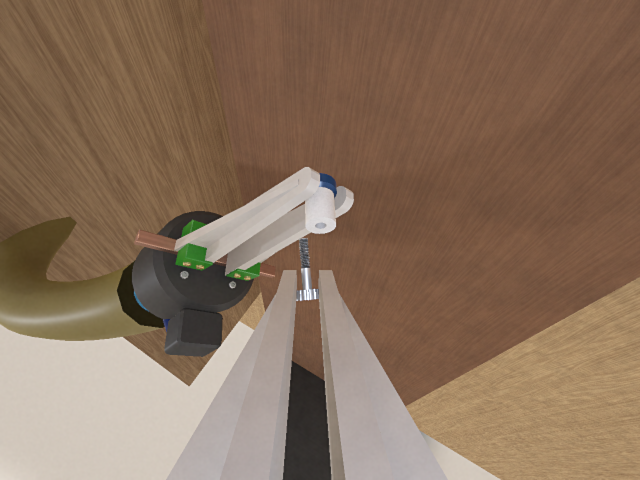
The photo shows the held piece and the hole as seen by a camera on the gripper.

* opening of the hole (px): (320, 225)
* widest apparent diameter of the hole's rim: 11 px
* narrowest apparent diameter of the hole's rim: 6 px
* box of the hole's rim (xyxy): [315, 222, 326, 228]
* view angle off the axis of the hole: 57°
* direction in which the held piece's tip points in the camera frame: [-0.09, -0.98, 0.19]
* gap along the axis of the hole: 6.0 mm
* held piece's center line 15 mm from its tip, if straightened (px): (303, 272)
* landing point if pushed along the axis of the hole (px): (303, 226)

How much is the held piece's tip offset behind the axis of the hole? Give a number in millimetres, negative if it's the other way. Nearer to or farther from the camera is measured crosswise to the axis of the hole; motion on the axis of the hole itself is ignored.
0.3

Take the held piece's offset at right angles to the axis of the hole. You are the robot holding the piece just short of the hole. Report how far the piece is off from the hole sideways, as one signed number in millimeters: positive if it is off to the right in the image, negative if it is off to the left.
-7.5 mm

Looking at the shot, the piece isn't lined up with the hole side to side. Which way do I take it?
Right

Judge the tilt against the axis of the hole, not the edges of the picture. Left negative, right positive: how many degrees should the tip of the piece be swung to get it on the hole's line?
3°

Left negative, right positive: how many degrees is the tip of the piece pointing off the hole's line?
-3°

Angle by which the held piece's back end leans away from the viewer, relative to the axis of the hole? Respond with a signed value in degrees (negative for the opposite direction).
20

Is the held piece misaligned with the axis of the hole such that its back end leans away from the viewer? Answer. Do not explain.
yes
